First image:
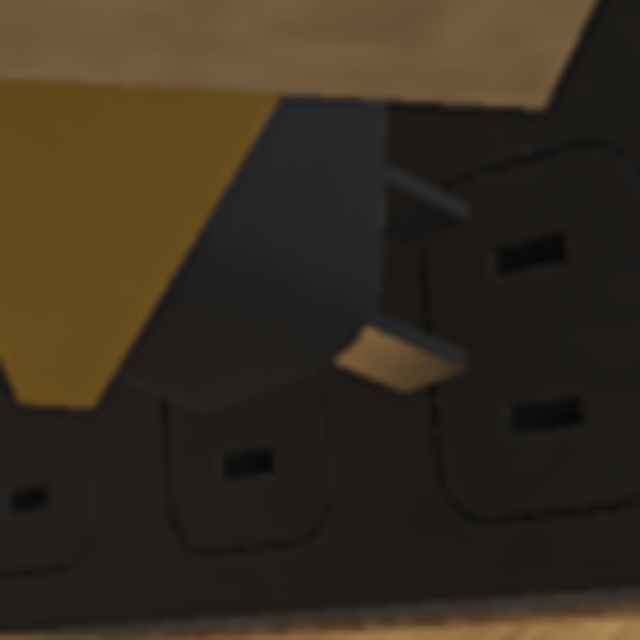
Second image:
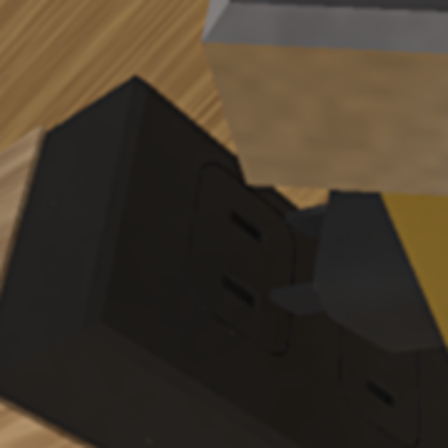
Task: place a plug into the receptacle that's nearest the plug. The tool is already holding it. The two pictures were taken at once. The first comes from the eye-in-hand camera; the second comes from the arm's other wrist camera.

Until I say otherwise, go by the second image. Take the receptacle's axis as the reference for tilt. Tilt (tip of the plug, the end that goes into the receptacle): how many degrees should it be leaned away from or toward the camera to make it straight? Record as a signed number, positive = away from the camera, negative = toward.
-10.9°
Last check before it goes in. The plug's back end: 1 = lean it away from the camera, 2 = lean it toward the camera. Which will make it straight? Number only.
1
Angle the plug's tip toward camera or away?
toward
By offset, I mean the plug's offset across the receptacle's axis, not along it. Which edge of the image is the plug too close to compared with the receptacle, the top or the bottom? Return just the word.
bottom
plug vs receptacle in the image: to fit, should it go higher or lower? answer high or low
high
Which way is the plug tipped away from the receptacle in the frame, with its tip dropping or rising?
rising
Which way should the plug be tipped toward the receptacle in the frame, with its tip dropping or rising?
dropping
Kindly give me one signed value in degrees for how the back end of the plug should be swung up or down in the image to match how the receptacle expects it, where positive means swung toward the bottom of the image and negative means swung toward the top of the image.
-11.0°
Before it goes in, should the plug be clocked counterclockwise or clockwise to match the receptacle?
clockwise
